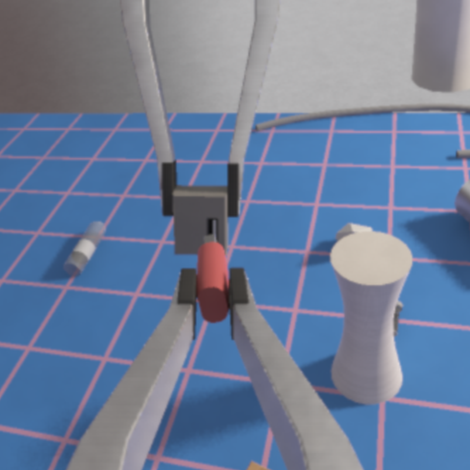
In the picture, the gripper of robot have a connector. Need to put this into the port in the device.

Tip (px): x=212, y=248
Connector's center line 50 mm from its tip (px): x=212, y=304
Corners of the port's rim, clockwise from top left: x=206, y=217, x=217, y=217, x=217, y=243, x=207, y=243
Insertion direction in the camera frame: [0.07, -0.31, 0.95]
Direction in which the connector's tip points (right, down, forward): [0.00, -0.31, 0.95]
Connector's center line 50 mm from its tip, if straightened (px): x=202, y=304
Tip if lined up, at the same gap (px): x=207, y=255
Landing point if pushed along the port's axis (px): x=216, y=224

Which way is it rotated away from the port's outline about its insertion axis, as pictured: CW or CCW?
CCW

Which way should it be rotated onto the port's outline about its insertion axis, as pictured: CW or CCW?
CW

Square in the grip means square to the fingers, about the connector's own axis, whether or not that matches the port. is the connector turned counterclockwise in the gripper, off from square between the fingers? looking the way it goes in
yes

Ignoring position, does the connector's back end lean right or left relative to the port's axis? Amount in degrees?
Right, 4°

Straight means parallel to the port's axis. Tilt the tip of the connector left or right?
Right

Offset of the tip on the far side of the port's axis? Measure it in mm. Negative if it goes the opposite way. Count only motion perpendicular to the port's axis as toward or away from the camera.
-3

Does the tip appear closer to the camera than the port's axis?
Yes
